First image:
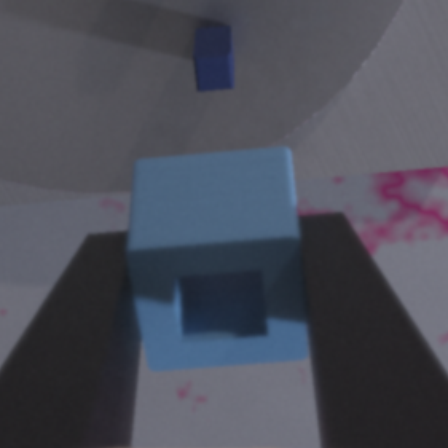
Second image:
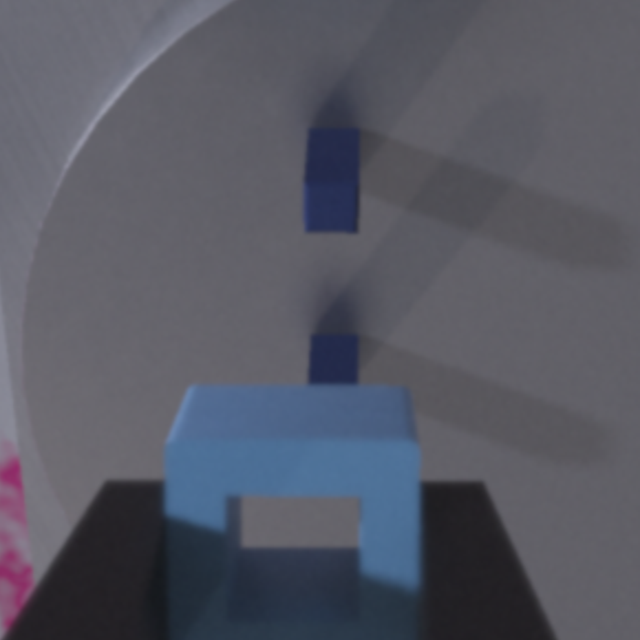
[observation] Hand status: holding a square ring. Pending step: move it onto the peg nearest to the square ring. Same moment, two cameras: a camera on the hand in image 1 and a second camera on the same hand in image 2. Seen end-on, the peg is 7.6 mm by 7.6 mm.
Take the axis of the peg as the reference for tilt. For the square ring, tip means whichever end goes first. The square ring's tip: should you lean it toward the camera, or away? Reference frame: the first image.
away
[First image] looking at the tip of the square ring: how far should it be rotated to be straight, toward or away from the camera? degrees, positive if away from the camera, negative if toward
+14.9°
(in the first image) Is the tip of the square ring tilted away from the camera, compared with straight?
No
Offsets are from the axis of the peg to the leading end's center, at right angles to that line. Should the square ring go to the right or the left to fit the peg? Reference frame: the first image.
It should go to the left.
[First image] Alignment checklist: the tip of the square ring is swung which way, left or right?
left
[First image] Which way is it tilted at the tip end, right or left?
left
